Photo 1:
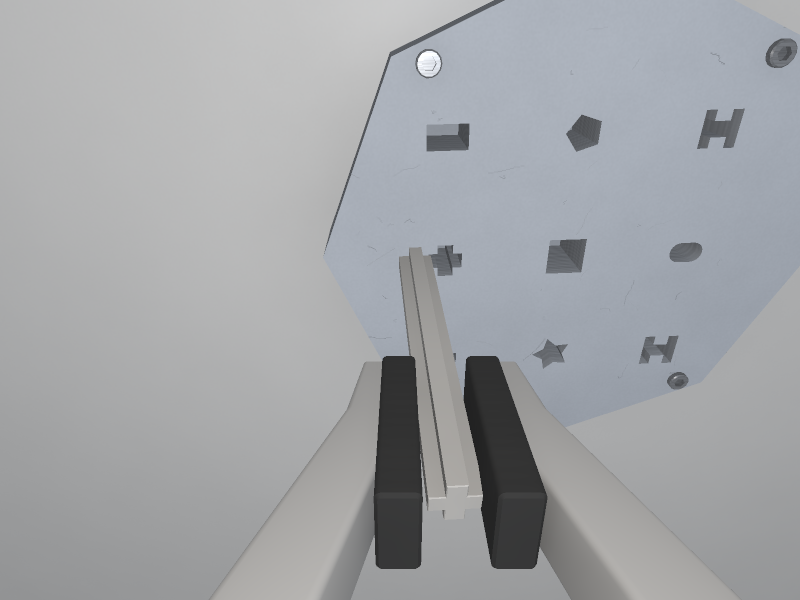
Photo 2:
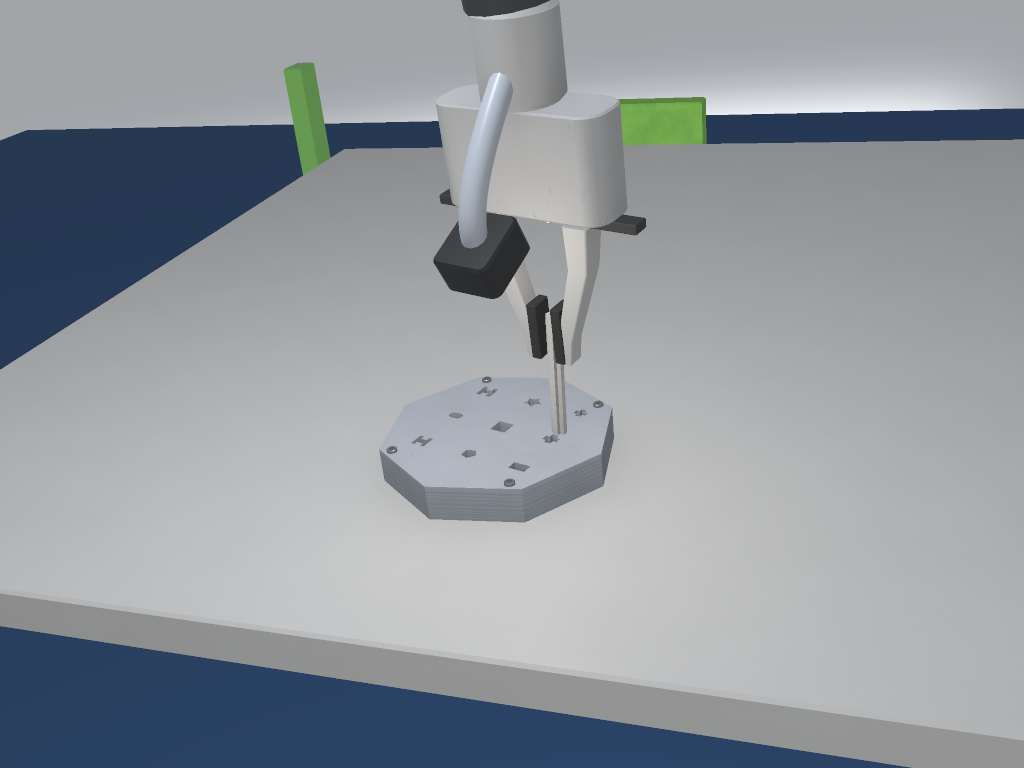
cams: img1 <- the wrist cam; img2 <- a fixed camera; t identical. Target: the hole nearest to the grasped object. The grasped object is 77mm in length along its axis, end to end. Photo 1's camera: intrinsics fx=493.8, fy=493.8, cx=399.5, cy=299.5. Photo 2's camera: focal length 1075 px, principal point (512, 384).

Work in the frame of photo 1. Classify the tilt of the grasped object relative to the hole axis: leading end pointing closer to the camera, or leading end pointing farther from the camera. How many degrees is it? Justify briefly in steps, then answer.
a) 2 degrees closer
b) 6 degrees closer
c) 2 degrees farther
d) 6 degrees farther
If it were straight, the grasped object would be seen about 25° from end-on
It's seen about 31° from end-on
Its tail end leans 31 - 25 = 6° farther from the camera, so its leading end points closer to the camera
Answer: b
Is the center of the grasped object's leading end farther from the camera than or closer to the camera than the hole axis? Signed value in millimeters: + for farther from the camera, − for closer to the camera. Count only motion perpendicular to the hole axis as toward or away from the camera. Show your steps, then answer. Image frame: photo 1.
Photo 1: leading end at (414, 260), hole at (445, 260)
Photo 2: leading end at (559, 432), hole at (551, 438)
Let g be the gap along the axis, d the offset away from photo 1's camera, and s the offset to the right in photo 1
s ≈ -8.9 mm
In photo 1 it looks -2.2 mm out along the axis: 0.43 g + 0.9 d + 0.06 s = -2.2
In photo 2 it looks 3.7 mm out along the axis: 0.87 g + 0.46 d + 0.2 s = 3.7
Solving: g = 9.7 mm, d = -6.5 mm
Answer: -6.5
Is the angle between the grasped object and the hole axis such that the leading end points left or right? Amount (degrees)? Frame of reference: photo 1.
Left, 1 degree
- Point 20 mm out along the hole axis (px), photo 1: (453, 291)
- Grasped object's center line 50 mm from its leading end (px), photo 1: (435, 383)
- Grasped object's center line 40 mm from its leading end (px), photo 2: (556, 371)
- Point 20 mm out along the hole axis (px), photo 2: (548, 411)
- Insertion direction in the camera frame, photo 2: [0.10, 0.89, 0.45]
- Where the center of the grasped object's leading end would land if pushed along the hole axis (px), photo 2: (560, 445)
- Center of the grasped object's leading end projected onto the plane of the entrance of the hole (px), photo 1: (412, 247)
